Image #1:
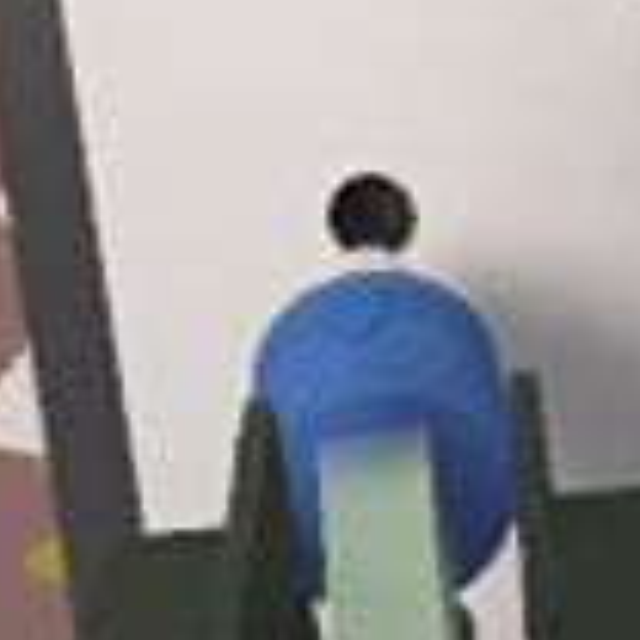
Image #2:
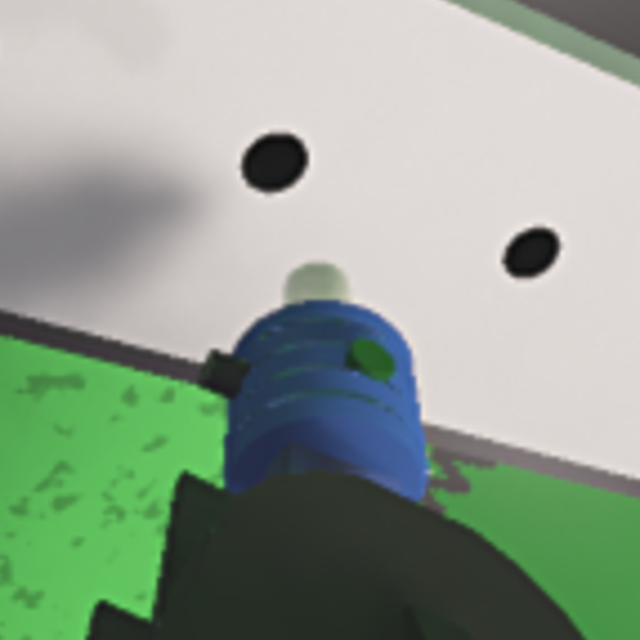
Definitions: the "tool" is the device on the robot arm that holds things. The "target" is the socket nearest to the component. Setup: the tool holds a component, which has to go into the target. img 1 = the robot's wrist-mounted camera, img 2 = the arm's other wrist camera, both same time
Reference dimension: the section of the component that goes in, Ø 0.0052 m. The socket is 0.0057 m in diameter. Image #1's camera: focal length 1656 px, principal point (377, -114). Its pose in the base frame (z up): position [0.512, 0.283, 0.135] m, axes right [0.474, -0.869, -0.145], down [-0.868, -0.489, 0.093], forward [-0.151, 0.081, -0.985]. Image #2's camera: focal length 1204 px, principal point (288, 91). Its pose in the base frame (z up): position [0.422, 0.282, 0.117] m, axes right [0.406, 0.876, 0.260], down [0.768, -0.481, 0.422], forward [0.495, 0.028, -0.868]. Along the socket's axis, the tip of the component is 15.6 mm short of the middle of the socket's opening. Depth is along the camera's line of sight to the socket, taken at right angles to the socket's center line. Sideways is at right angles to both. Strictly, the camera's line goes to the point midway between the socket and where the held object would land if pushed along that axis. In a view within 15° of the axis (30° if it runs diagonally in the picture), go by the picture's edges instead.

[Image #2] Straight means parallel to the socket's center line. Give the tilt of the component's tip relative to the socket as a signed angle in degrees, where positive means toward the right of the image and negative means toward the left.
+14.6°
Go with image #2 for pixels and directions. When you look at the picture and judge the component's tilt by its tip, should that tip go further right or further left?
The tip should go further left.
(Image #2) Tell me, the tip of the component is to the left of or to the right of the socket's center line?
left
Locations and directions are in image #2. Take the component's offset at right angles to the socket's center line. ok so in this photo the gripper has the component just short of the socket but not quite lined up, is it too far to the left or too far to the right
too far to the left
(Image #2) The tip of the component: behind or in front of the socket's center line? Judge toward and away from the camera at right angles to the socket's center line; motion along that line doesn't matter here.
behind
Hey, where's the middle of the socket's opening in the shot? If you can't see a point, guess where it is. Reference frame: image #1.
(371, 217)
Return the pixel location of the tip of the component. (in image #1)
(368, 289)
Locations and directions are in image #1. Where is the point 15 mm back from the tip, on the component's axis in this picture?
(381, 450)
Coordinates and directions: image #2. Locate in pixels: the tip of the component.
(317, 288)
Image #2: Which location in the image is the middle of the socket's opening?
(274, 163)
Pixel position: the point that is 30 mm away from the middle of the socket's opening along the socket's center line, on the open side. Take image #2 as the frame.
(394, 388)
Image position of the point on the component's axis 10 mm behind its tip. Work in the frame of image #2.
(321, 381)
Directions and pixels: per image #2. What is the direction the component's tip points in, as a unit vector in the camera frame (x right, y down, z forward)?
[0.00, -0.48, 0.88]
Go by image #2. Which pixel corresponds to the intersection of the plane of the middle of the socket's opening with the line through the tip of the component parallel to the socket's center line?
(266, 185)
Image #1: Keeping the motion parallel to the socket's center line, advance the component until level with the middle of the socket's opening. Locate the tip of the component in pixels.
(404, 209)
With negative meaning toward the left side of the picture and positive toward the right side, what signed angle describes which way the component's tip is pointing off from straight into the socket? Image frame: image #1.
-14.2°
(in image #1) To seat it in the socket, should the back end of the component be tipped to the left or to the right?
left
